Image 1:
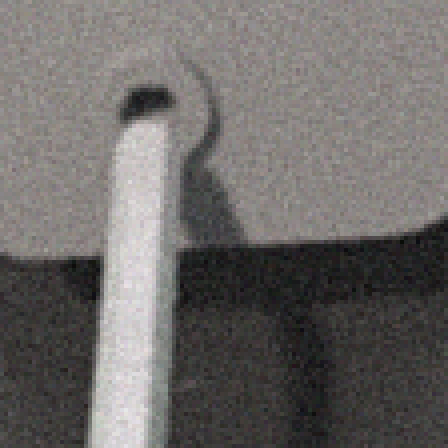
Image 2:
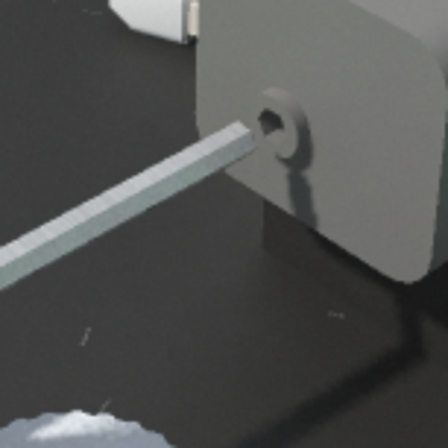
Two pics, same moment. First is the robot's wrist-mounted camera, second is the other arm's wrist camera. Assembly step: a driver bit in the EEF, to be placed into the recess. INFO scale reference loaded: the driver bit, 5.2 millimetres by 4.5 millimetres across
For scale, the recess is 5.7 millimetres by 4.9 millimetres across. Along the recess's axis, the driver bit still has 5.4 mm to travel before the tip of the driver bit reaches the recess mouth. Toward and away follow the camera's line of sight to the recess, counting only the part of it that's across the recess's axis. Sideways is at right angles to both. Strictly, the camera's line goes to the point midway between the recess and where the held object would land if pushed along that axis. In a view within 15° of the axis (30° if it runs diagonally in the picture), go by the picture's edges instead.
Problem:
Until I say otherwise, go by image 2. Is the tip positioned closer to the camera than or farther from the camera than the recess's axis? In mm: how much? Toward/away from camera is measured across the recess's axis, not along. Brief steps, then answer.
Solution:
Image 2: tip at [244, 137], recess at [272, 126]
Image 1: tip at [149, 144], recess at [150, 113]
Let g be the gap along the axis, d the offset away from image 2's camera, and s the offset downward in image 2
s ≈ -0.5 mm
In image 2 it looks 4.0 mm out along the axis: 0.8 g + 0.6 d = 4.0
In image 1 it looks -0.1 mm across the axis (right is positive): -0.65 d + 0.76 s = -0.1
Solving: g = 5.3 mm, d = -0.4 mm
Answer: Closer, 0.4 mm

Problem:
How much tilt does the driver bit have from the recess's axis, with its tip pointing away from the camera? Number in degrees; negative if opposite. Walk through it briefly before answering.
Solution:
Tip at [244, 137]
30 mm back along its center line: [67, 233]
If it were straight, that would be at [75, 231]
The difference has a component of 8.2 px farther from the camera
At about 3.94 px/mm, that's 8.2 / 3.94 = 2.1 mm
Its back end leans asin(2.1 / 30) = 4° that way, so its tip points closer to the camera
Answer: -4

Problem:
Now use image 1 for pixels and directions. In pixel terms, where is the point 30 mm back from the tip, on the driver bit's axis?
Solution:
[129, 415]

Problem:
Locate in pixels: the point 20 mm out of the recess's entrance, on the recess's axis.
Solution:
[150, 268]

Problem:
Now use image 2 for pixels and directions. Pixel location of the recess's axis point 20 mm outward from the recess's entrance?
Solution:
[165, 185]

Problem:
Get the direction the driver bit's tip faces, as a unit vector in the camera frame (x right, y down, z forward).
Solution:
[0.74, -0.35, 0.57]

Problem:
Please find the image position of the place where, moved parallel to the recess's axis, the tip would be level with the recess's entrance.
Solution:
[272, 122]

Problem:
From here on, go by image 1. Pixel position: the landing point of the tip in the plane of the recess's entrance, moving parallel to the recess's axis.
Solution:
[149, 105]
